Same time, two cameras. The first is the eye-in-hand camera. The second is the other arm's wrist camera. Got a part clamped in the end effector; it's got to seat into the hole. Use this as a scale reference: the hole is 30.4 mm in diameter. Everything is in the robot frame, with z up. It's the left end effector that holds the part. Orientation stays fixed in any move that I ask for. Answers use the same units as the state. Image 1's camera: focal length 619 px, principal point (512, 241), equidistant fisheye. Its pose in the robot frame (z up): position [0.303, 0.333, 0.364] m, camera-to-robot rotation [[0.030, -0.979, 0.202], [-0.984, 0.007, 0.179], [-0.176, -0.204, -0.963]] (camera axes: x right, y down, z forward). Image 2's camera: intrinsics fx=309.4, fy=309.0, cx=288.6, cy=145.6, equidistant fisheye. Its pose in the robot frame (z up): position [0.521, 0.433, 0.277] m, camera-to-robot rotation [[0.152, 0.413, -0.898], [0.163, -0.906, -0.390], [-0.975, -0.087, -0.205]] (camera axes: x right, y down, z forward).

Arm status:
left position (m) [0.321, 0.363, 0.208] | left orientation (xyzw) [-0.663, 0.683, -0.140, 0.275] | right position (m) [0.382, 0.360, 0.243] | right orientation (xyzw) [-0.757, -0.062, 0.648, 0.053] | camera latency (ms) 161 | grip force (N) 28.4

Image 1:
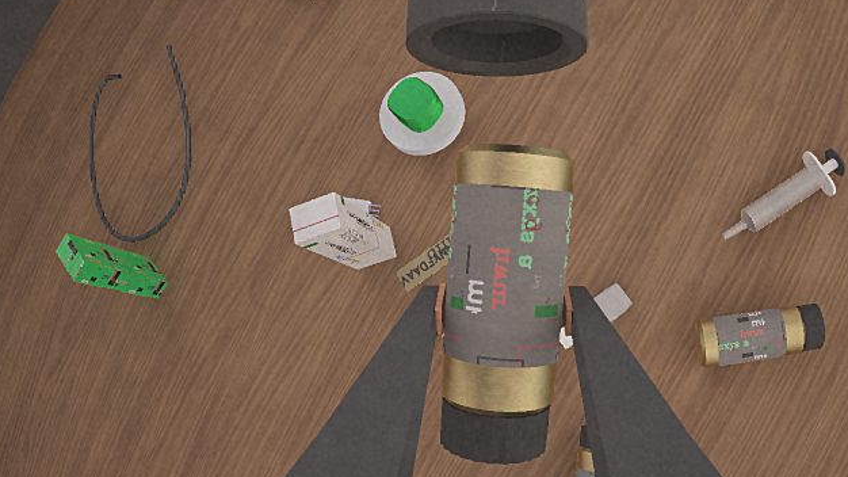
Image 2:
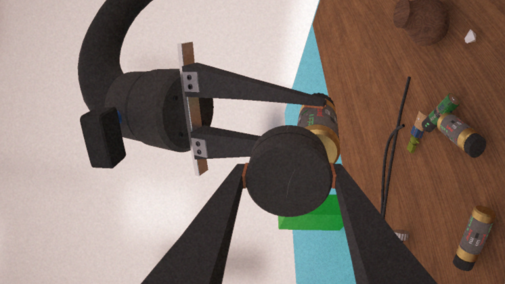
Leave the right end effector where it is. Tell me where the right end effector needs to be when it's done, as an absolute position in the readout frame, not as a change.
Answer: [0.382, 0.360, 0.243]
